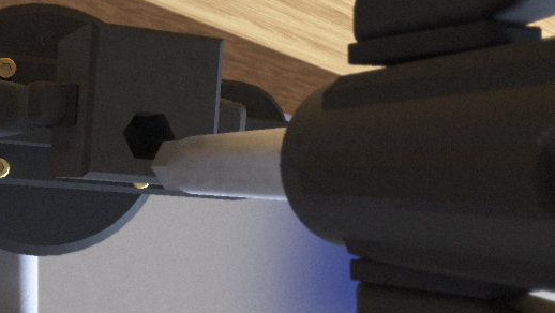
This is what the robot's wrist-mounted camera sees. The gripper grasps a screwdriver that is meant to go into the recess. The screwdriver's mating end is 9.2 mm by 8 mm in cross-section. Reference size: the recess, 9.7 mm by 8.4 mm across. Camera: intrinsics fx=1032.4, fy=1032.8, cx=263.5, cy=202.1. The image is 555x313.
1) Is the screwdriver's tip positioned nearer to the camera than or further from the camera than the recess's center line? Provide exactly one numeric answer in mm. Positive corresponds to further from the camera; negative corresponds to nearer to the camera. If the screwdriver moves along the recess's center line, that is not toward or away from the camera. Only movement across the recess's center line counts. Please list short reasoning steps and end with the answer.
Tip at (176, 165), recess at (149, 135)
Gap along the axis ≈ 10.7 mm
Pushed straight in, it lands at (157, 165)
Its miss has a component of 6.7 px further from the camera
Scale that way ≈ 5.44 px/mm
Offset = 6.7 / 5.44 = 1.2 mm
So: +1.2
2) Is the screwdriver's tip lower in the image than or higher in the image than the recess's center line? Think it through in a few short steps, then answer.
Tip at (176, 165), recess at (149, 135)
Gap along the axis ≈ 10.7 mm
Pushed straight in, it lands at (157, 165)
Its miss has a component of 30.4 px toward the bottom of the picture
Scale that way ≈ 5.66 px/mm
Offset = 30.4 / 5.66 = 5.4 mm
So: lower
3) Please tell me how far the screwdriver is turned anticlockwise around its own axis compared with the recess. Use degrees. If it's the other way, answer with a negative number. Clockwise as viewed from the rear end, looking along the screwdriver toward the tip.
+7
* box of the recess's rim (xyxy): [124, 110, 174, 160]
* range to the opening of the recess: 18.4 cm
